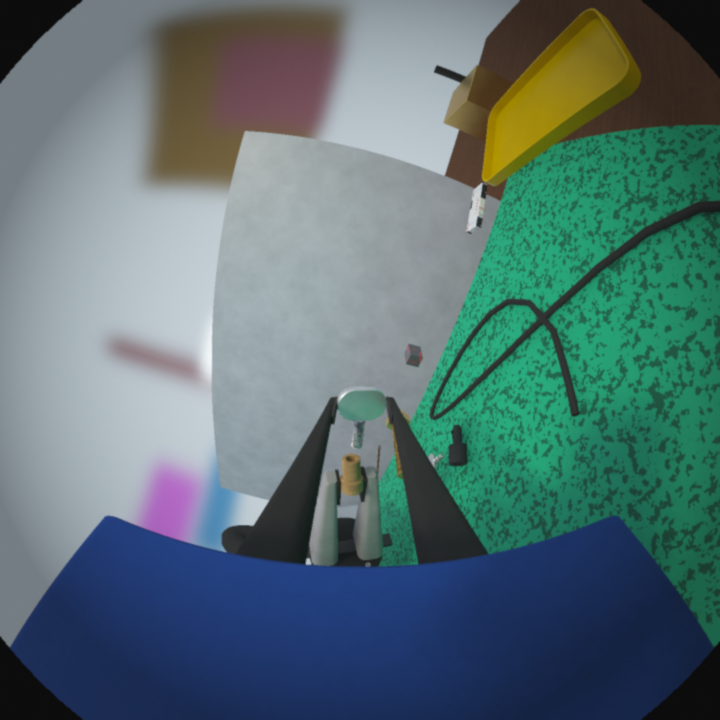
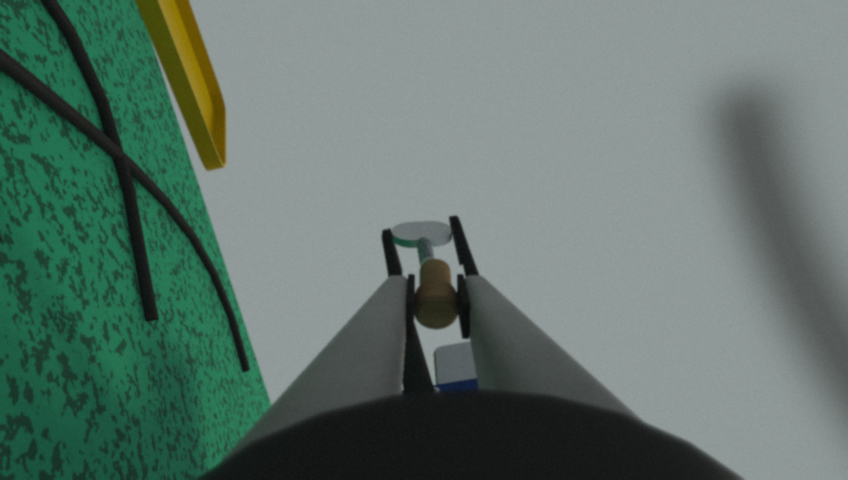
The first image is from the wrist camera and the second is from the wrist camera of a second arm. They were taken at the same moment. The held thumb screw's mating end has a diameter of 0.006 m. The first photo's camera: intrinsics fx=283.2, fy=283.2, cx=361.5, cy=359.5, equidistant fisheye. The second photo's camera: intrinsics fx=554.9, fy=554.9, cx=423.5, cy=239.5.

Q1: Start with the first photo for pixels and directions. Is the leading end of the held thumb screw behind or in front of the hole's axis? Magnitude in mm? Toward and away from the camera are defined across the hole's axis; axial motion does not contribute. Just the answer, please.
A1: In front, 4 mm
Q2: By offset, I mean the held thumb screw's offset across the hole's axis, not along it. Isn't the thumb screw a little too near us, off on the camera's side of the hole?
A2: Yes
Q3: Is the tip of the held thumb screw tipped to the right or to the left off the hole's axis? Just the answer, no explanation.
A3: Left
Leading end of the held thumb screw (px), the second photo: x=428, y=264
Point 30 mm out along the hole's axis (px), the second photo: x=433, y=227
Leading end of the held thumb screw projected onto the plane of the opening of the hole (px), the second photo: x=428, y=281
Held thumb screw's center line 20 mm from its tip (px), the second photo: x=423, y=240
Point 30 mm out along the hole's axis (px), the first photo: x=350, y=411
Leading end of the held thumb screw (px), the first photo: x=356, y=446
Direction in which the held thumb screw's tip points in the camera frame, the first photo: [-0.11, 0.94, 0.31]
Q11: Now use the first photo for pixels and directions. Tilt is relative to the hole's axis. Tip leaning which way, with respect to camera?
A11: Away from the camera.
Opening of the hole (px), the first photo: x=351, y=458
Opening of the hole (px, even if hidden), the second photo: x=435, y=271
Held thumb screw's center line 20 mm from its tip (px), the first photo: x=360, y=414
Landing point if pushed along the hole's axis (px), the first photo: x=356, y=462
